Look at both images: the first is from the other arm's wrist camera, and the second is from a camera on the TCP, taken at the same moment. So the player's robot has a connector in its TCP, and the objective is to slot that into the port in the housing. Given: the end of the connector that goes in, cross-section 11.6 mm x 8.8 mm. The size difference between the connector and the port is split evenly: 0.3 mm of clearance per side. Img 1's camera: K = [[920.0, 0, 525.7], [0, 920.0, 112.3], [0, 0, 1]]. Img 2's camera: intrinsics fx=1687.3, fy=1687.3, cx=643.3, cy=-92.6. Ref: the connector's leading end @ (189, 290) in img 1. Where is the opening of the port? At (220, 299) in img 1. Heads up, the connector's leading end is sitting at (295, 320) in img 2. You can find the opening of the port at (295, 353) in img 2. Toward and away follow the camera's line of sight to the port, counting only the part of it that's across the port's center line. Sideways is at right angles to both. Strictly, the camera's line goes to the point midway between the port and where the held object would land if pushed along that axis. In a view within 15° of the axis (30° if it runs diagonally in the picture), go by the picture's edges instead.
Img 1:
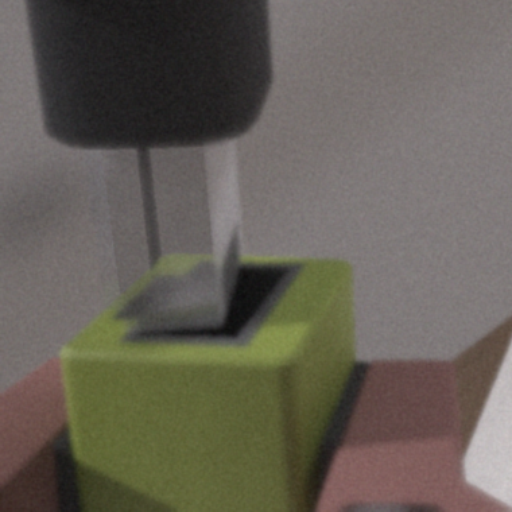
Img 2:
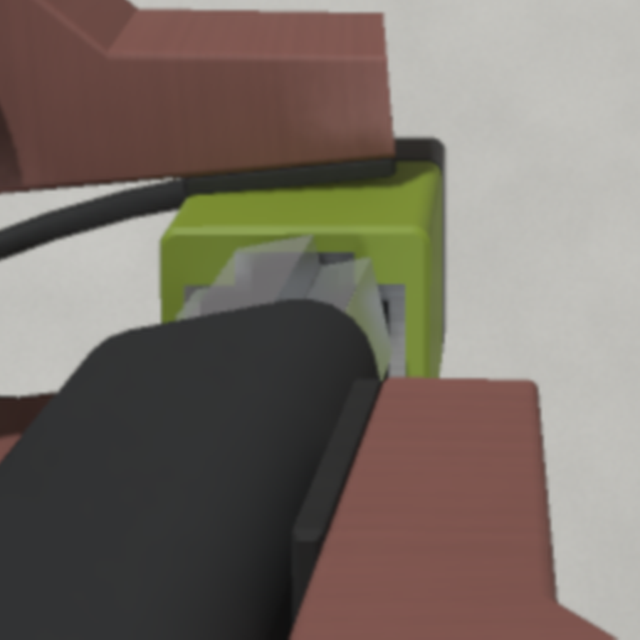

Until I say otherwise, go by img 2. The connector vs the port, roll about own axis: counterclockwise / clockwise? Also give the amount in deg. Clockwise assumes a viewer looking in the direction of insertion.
12.2 deg counterclockwise
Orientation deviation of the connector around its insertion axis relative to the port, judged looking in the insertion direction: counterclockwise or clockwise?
counterclockwise
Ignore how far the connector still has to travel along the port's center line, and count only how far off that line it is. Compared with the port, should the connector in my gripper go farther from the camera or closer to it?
It should go farther from the camera.
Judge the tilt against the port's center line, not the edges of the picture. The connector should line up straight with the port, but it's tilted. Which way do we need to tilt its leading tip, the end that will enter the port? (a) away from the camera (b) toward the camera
a
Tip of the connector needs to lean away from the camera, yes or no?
Yes
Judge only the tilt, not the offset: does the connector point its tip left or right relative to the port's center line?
Right
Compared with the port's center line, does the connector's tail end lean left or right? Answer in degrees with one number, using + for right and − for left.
-3.6
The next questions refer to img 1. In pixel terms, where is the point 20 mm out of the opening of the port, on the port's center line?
(199, 45)
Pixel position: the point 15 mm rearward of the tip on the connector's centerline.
(170, 108)
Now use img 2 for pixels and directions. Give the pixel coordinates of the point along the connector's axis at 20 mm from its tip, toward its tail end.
(216, 465)
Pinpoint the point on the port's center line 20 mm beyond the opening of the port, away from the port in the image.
(245, 495)
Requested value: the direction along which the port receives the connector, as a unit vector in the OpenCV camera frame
[-0.07, -0.12, 0.99]
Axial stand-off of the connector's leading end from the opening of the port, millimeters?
1 mm
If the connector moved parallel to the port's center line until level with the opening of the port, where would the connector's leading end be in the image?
(296, 316)
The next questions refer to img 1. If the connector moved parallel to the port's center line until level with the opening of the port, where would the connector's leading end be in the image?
(189, 298)
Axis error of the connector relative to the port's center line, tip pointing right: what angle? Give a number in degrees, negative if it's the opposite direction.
0.4
